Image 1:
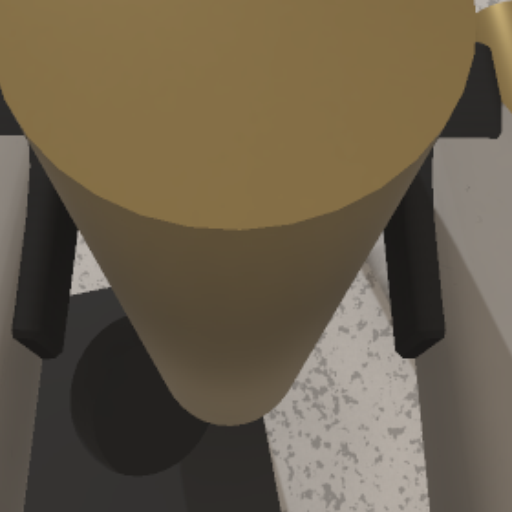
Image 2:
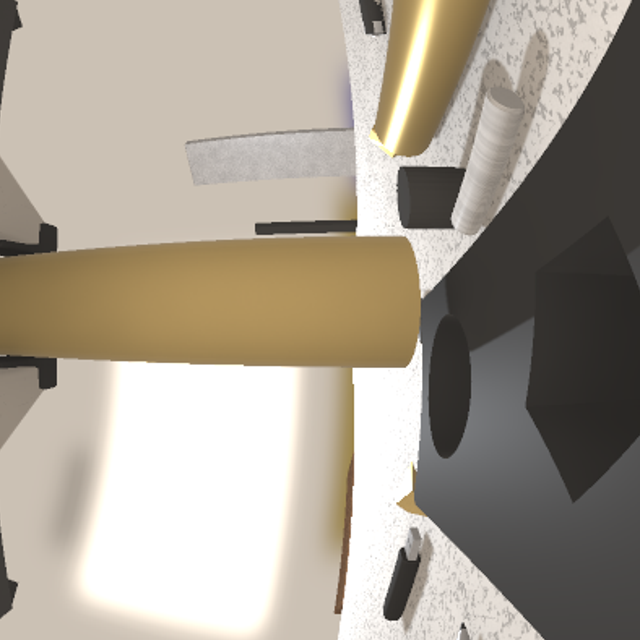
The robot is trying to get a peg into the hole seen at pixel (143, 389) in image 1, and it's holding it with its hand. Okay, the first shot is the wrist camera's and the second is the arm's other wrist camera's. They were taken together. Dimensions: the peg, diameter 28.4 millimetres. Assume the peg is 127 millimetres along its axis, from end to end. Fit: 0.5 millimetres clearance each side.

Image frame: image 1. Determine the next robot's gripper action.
Move the peg 17.3 mm left and 7.1 mm toward the bottom of the picture. Then slide it straight in.
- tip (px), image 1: (230, 343)
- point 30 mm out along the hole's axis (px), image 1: (128, 363)
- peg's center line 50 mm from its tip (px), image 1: (230, 285)
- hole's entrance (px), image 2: (446, 386)
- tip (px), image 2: (403, 301)
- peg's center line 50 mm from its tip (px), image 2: (185, 303)
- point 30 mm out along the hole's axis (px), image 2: (308, 385)
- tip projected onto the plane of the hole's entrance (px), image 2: (439, 301)
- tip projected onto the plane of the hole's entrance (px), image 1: (229, 351)
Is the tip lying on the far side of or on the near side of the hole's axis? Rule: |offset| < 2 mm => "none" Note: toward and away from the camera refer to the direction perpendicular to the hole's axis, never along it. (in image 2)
far side
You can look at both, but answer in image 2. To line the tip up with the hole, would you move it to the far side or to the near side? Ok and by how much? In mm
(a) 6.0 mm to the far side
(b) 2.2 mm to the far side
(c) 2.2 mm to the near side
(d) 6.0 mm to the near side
d
